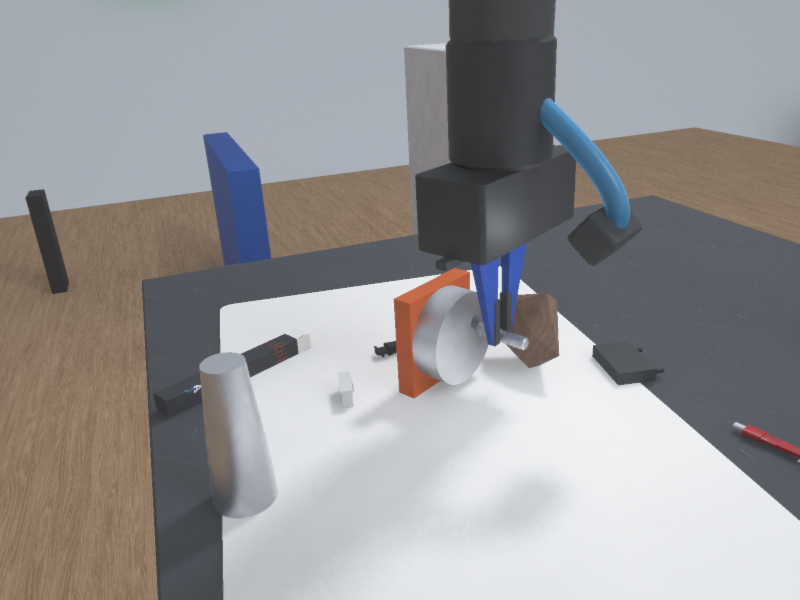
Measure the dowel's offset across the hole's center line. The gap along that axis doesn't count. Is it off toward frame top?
No

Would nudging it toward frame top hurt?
No

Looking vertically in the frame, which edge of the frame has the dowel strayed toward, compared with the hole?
The bottom edge

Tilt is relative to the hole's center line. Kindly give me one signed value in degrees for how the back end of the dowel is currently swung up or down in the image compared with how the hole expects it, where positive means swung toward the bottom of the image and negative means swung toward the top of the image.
+2°

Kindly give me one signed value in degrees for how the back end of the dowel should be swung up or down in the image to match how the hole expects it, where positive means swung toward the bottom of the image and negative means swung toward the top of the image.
-2°

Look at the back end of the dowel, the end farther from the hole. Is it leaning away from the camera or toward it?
Away

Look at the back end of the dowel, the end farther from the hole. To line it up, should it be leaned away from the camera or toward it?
Toward it

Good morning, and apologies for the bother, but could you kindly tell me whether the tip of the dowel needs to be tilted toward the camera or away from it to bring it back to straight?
Away
